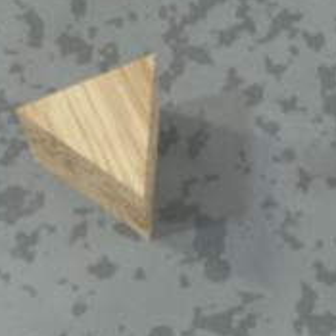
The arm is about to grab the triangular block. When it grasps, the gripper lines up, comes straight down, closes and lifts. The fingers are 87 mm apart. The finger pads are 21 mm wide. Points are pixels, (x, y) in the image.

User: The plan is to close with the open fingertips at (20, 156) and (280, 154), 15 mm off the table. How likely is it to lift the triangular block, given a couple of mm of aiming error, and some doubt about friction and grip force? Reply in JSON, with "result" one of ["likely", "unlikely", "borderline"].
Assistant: {"result": "borderline"}
